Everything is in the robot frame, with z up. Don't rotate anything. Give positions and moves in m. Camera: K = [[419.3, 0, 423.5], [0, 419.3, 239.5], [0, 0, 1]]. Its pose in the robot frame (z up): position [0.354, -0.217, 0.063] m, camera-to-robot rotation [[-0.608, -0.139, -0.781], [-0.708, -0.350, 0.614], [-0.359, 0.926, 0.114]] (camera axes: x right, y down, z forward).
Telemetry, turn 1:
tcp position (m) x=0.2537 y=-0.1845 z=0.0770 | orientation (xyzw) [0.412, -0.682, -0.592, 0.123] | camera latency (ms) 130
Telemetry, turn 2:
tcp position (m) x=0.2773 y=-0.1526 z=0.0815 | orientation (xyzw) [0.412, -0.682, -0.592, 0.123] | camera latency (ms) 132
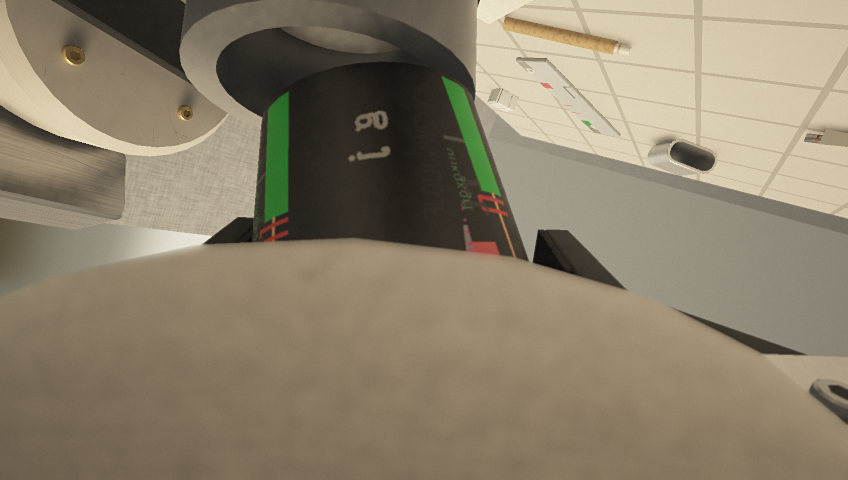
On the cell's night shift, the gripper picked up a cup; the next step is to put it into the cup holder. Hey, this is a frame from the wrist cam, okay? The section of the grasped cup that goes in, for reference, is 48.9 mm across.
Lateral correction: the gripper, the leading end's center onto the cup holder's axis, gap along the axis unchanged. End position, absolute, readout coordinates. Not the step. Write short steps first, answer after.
Now at x=0.2773 y=-0.1526 z=0.0815
Move by x=0.0052 y=0.0064 z=0.0029
x: 0.2773 + 0.0052 = 0.2825
y: -0.1526 + 0.0064 = -0.1462
z: 0.0815 + 0.0029 = 0.0844
Answer: x=0.2825 y=-0.1462 z=0.0844
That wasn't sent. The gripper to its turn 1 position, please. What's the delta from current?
x=-0.0236 y=-0.0319 z=-0.0045
